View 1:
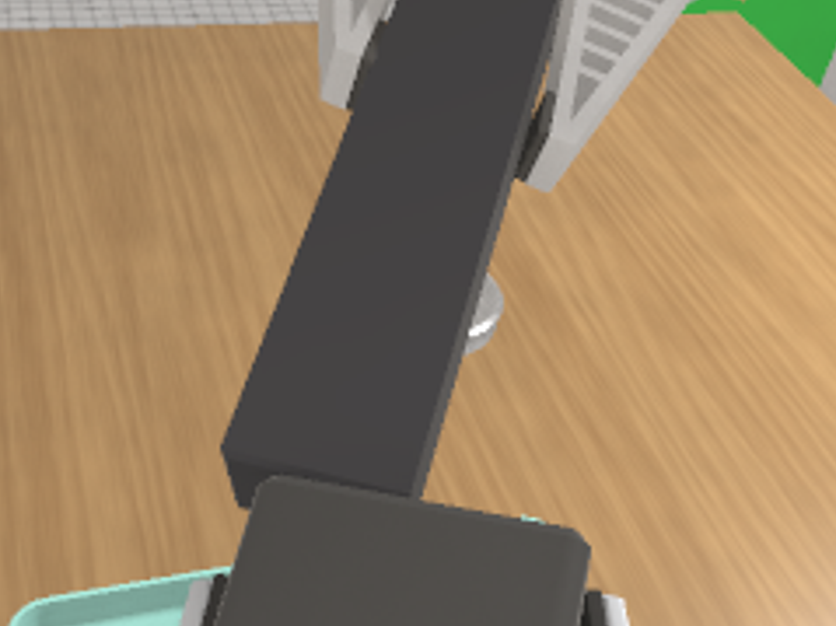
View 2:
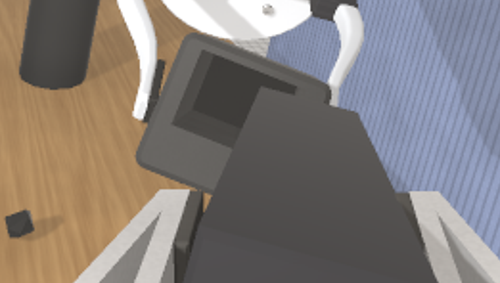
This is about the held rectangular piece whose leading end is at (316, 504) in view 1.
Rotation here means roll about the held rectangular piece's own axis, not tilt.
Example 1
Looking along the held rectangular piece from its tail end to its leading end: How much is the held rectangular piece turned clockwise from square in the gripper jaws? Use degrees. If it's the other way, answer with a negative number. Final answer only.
14.4

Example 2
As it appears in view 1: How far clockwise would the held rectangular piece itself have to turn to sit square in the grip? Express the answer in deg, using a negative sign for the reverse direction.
14.4

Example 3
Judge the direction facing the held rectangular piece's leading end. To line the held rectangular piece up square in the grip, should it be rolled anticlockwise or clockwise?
clockwise

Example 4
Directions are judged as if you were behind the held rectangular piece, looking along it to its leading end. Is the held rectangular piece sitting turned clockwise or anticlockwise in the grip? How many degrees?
14.4 degrees clockwise
